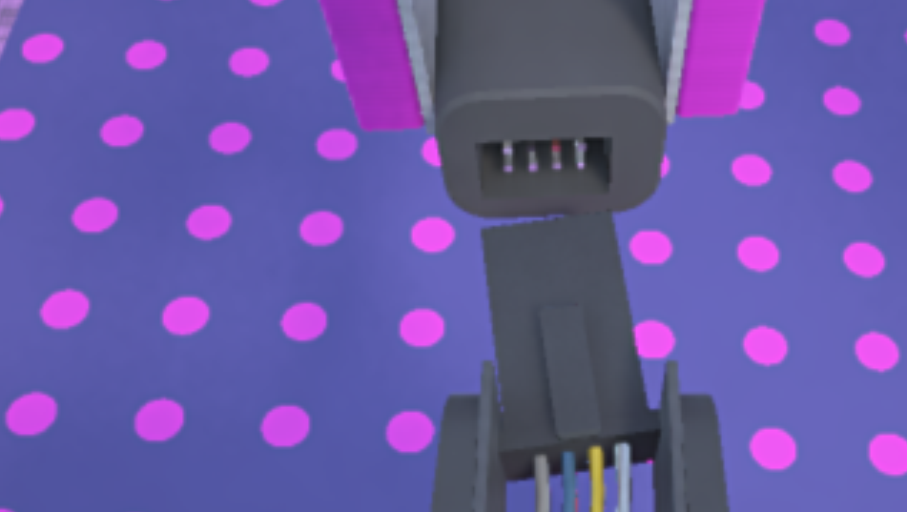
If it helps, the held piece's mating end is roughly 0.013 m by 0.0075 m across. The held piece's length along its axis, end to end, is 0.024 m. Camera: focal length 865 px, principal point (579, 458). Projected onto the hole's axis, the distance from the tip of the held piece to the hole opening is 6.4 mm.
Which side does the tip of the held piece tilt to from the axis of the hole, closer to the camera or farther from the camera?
closer

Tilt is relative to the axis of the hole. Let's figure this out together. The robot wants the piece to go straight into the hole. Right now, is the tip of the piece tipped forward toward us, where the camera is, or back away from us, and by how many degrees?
Forward toward us, 4 degrees.

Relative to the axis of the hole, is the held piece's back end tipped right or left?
right

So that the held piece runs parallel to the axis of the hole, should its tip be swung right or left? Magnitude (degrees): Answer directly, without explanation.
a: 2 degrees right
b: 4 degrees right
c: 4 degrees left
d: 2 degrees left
b

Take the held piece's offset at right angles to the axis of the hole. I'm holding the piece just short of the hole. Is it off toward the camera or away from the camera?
It's off away from the camera.

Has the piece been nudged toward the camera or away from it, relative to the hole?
Away from it

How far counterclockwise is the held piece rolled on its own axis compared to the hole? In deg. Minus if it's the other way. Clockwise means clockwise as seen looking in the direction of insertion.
2

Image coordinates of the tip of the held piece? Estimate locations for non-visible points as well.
(548, 240)

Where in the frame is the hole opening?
(545, 169)

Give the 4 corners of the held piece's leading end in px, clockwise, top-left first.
(479, 226), (611, 208), (611, 252), (489, 269)

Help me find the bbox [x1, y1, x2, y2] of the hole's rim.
[474, 136, 612, 199]

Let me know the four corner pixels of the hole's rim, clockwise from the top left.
(474, 142), (612, 136), (609, 193), (482, 199)

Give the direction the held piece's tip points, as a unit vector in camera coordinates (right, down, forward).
[-0.14, -0.92, 0.36]

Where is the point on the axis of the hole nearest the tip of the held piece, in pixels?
(547, 218)

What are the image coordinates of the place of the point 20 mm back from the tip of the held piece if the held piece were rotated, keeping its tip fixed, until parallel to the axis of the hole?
(558, 413)
